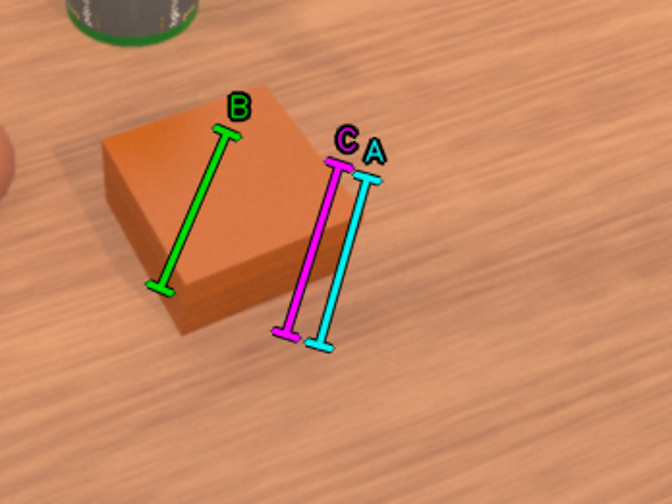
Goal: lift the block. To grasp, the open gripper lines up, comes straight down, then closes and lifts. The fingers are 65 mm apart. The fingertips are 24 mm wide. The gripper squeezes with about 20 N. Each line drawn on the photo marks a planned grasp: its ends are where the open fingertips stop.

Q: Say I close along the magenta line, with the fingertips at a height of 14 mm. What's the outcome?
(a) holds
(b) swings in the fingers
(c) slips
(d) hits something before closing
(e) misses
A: c
